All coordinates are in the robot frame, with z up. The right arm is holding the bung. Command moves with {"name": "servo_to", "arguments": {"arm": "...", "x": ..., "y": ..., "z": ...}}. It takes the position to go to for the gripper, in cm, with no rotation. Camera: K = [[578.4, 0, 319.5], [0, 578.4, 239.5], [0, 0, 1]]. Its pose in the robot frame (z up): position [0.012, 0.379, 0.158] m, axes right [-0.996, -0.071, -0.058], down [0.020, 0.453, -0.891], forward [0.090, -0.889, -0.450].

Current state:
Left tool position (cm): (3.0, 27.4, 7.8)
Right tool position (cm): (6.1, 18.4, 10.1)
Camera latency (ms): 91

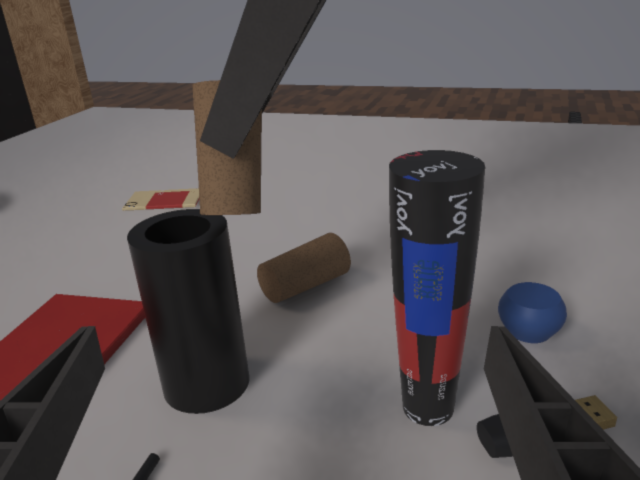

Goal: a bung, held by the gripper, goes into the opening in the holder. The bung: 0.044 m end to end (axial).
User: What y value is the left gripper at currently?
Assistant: 27.4
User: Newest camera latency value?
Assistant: 91 ms
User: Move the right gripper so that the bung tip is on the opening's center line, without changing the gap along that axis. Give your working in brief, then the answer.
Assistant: Now at (6.1, 18.4, 10.1)
Move by (2.0, 0.0, 0.0)
x: 6.1 + 2.0 = 8.1
y: 18.4 + 0.0 = 18.4
z: 10.1 + 0.0 = 10.1
=> {"name": "servo_to", "arguments": {"arm": "right", "x": 8.1, "y": 18.4, "z": 10.1}}
